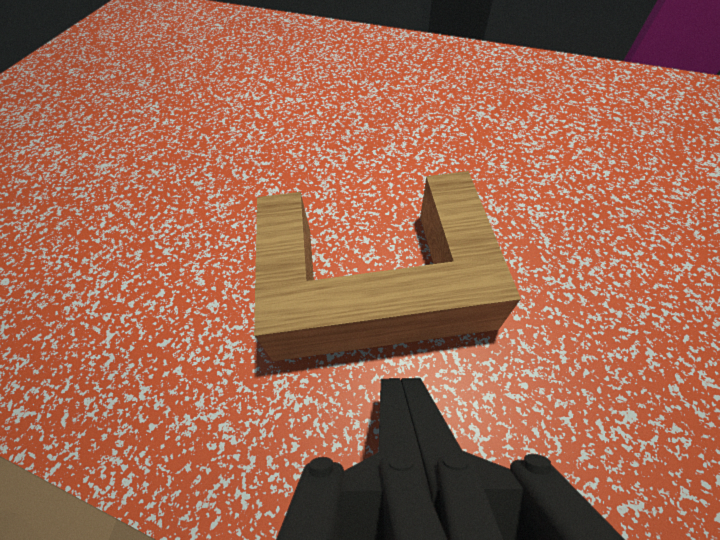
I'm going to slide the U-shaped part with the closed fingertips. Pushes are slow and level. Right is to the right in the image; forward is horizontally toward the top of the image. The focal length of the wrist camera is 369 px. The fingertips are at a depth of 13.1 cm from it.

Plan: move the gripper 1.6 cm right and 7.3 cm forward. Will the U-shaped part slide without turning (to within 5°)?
No

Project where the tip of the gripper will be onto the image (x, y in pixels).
[427, 241]

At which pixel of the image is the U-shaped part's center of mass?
[377, 275]

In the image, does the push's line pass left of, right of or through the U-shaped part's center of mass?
Right of it
